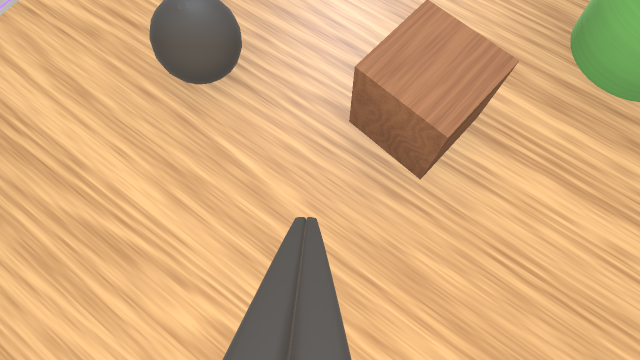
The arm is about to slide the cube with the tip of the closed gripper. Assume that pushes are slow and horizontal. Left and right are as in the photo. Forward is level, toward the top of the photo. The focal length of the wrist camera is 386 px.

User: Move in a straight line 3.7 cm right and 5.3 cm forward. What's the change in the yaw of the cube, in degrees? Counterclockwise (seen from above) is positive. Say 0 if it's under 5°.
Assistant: -14

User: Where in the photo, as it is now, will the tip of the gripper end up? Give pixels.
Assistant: [391, 103]

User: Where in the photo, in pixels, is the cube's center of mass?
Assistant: [423, 94]

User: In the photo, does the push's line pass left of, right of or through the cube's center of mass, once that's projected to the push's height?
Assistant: Left of it
